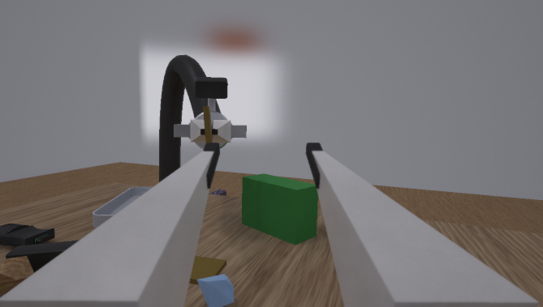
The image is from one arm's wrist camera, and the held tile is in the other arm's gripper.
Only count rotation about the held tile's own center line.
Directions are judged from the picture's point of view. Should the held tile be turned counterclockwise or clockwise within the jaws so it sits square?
clockwise
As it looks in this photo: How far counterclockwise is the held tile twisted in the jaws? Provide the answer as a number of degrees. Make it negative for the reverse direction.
5
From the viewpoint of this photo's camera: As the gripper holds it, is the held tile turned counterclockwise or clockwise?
counterclockwise
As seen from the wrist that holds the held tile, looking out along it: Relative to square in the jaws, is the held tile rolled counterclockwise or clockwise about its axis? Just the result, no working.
clockwise
